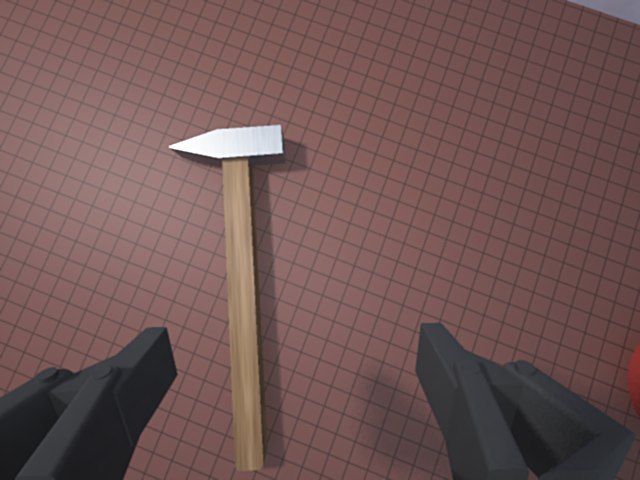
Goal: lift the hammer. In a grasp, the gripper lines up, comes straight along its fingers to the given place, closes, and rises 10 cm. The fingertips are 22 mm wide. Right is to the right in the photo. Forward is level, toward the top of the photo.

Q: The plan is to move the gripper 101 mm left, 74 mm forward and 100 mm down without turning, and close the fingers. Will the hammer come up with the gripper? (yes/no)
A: no

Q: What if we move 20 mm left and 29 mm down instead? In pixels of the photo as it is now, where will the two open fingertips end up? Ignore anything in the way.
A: (162, 334) and (355, 331)

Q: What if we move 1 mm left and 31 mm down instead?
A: (203, 333) and (393, 330)

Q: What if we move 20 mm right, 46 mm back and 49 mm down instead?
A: (255, 414) and (427, 411)

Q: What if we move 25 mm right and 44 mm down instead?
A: (262, 327) and (436, 324)

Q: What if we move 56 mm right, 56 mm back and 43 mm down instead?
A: (321, 441) and (503, 438)

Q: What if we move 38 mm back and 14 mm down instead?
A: (186, 438) and (409, 435)

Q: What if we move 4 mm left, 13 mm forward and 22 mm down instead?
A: (189, 308) and (390, 305)

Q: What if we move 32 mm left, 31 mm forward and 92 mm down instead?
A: (197, 268) and (327, 266)
